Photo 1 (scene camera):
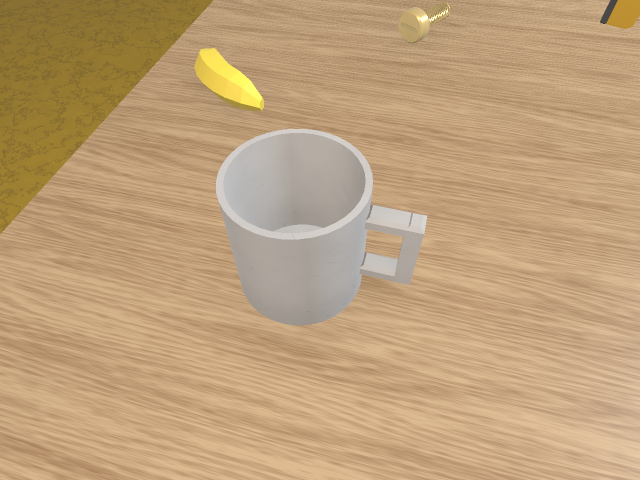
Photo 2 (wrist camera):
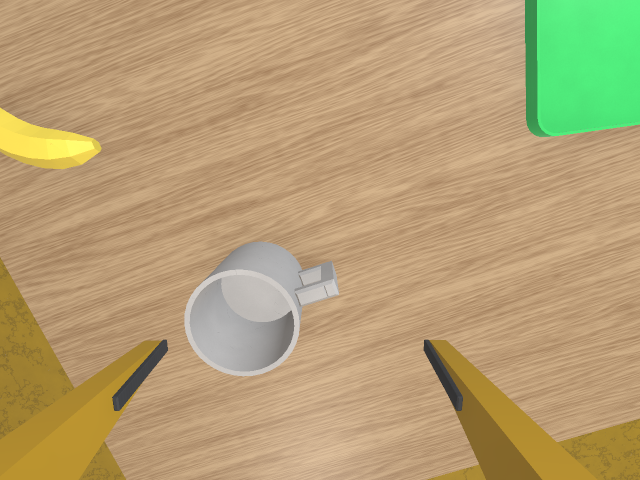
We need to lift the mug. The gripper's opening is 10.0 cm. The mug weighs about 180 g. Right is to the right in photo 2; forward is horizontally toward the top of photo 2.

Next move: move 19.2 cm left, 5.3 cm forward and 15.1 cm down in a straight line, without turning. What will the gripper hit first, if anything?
Nothing
